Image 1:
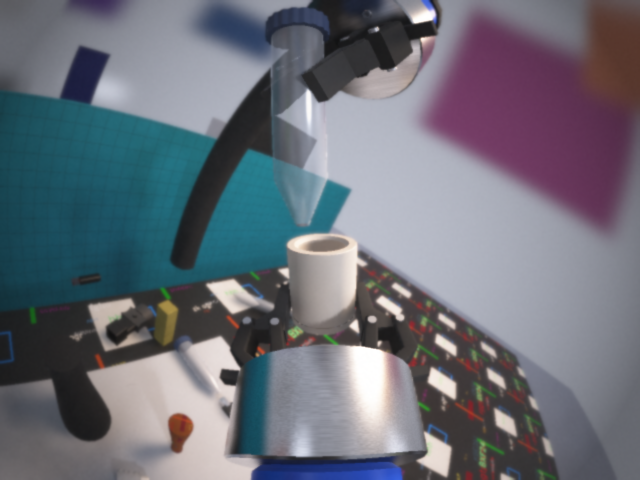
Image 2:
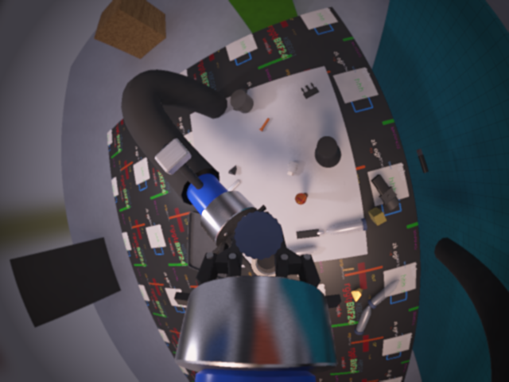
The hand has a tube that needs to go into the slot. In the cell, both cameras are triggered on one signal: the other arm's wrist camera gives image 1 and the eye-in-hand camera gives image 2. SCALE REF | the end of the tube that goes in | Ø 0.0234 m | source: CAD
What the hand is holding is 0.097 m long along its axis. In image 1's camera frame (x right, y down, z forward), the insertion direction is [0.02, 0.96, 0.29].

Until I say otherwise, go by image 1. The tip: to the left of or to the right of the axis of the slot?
left
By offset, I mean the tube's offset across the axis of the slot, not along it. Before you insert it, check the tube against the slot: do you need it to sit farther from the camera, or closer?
Farther
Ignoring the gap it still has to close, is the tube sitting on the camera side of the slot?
Yes
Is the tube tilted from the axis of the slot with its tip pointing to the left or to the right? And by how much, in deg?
0.3° right
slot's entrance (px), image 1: (321, 242)
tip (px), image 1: (302, 225)
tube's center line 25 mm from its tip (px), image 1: (300, 169)
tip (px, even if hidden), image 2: (258, 240)
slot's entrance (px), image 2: (268, 261)
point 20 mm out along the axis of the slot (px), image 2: (269, 263)
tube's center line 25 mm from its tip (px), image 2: (258, 239)
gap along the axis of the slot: 17 mm
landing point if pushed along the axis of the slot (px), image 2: (258, 240)
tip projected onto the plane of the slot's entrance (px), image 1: (304, 259)
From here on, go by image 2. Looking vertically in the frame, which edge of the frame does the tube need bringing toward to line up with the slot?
The bottom edge
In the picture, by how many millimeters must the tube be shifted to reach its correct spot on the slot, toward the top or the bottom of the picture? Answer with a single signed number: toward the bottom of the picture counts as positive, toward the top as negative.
+24 mm
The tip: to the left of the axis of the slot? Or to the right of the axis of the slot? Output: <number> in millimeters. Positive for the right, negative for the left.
-11
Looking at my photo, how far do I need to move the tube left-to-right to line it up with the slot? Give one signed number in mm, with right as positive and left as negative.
+11 mm
